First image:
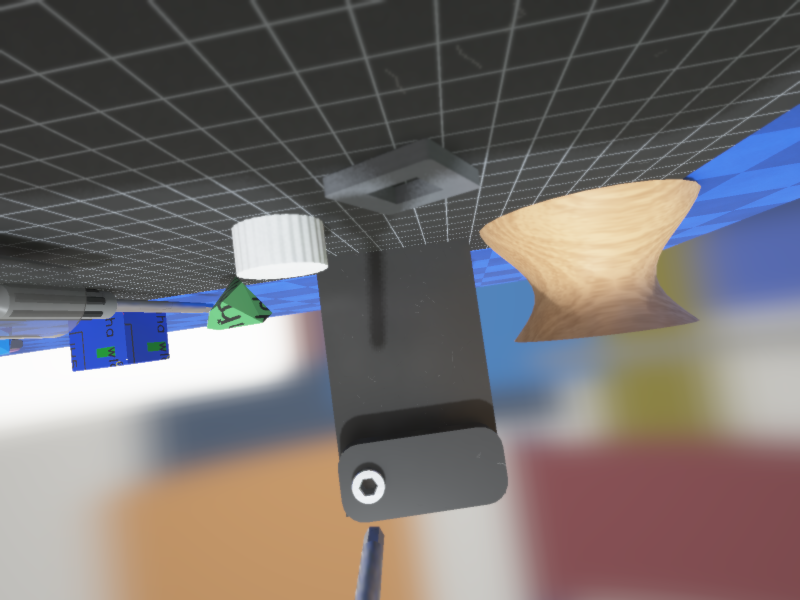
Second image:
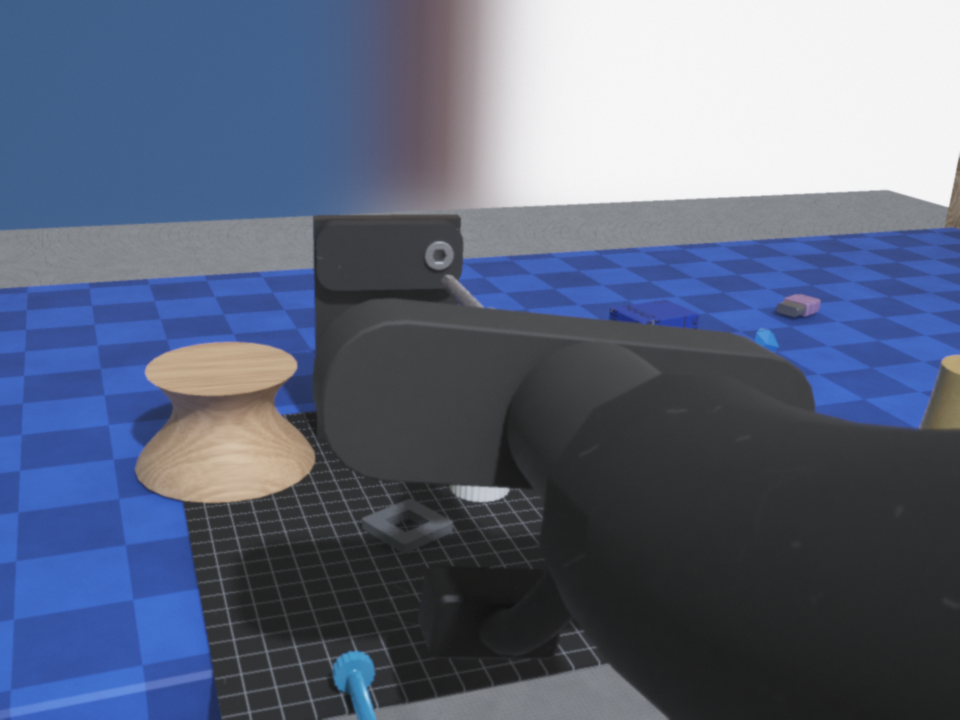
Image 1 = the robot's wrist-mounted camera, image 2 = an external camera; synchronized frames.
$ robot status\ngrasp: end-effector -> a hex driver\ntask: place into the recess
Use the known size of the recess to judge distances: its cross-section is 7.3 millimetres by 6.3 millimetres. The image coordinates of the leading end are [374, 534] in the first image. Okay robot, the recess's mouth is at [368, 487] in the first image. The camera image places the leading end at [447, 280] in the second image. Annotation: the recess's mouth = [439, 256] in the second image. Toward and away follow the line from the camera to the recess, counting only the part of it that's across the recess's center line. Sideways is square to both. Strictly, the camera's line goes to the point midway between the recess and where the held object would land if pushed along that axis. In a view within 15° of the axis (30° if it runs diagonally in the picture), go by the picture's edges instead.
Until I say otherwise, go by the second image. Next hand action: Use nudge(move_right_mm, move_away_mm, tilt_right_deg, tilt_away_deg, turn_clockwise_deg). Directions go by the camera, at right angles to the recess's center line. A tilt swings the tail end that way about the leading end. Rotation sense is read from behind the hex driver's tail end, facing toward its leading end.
nudge(3.0, 2.9, -4, 3, -8)
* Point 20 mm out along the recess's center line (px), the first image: [366, 504]
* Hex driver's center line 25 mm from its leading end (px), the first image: [369, 581]
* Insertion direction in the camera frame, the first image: [-0.02, 0.08, 1.00]
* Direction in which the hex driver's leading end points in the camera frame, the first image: [0.00, 0.00, 1.00]
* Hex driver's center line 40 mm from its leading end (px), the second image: [466, 300]
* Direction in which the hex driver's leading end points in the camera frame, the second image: [-0.23, -0.28, 0.93]
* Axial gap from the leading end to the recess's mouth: 46 mm
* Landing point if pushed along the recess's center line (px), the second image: [431, 254]
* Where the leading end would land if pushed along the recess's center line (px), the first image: [378, 487]
